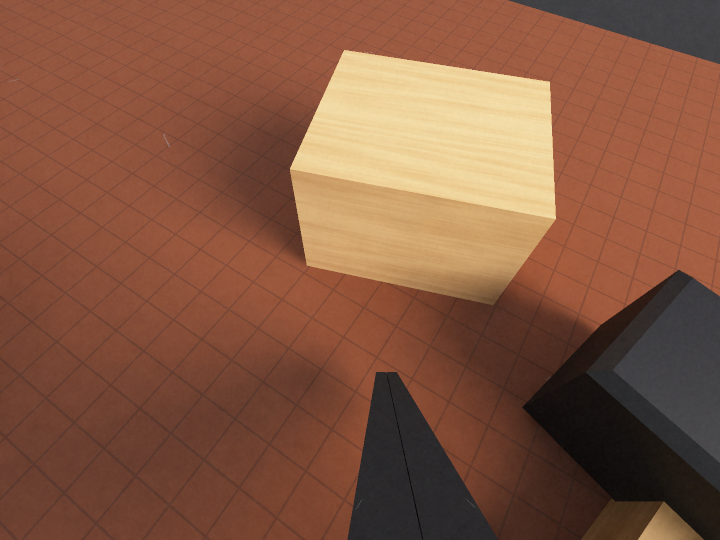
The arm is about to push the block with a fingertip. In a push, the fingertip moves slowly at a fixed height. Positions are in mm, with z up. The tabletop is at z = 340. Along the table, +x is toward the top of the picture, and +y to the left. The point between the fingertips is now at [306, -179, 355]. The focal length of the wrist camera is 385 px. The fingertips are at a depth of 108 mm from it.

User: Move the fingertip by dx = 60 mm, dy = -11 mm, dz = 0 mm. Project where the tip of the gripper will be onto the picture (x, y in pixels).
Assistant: [410, 223]

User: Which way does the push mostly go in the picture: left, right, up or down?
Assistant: up

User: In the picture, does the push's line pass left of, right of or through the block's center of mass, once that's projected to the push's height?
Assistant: Through it

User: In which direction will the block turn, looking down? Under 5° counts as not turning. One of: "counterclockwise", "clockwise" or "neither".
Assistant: neither
